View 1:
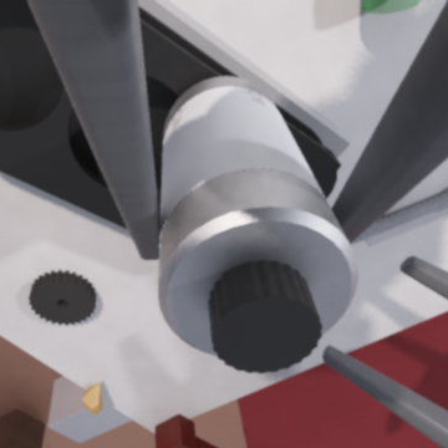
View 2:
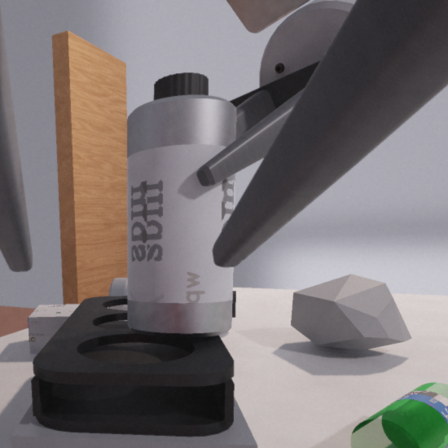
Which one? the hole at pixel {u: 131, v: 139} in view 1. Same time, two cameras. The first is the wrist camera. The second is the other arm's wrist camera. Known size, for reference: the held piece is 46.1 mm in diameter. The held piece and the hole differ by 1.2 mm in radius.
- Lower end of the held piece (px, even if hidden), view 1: (222, 138)
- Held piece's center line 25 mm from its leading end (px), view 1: (228, 165)
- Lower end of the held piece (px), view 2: (178, 330)
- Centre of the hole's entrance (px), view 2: (137, 320)
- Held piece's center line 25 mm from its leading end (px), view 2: (178, 275)
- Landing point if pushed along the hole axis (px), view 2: (178, 333)
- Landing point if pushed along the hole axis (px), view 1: (221, 136)

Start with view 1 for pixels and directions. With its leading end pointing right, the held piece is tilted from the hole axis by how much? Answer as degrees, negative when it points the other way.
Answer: 3.0

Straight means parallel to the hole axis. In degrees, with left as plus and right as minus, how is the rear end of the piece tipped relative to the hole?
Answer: +3.0°

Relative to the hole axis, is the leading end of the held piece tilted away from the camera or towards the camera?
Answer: Away

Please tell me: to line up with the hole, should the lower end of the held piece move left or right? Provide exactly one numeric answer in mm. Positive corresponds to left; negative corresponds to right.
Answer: 35.0

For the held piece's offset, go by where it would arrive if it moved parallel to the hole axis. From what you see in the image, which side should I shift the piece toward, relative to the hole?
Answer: The left

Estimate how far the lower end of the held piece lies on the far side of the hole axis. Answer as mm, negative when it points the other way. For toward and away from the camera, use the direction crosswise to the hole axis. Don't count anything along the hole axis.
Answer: 5.2
